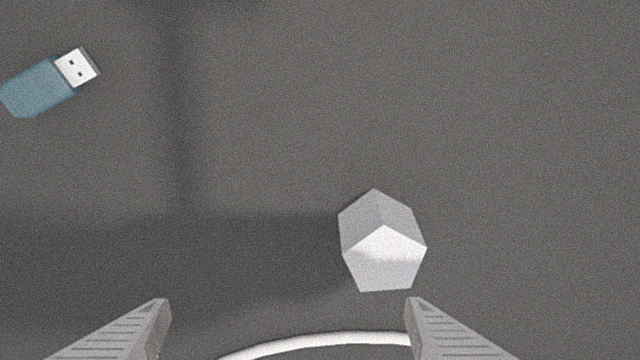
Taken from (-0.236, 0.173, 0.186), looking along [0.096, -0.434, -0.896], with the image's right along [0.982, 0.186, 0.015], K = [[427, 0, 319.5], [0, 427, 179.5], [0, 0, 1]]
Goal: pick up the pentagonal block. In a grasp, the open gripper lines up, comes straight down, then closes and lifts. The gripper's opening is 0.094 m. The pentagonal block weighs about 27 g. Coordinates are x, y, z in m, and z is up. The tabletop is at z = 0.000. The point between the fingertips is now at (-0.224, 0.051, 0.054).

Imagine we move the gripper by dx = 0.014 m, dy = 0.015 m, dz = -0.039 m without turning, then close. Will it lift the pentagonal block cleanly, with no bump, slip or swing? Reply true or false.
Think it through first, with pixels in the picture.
Open fingertips: (227, 229) and (426, 228)
Their height above the table: 0.015 m
Way in: clear.
The fingers overlap it by 0.019 m from their tips.
Width at the pads: 0.033 m
Once gripped, the pads press on it about 20° from head-on.
Weight: about 27 g
Center of mass: (379, 240), 0.006 m horizontally from the middle of where it's gripped
The pads can hold that.
Answer: true

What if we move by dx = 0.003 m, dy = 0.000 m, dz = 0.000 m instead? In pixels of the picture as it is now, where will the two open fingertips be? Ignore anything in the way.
(177, 309) and (411, 308)
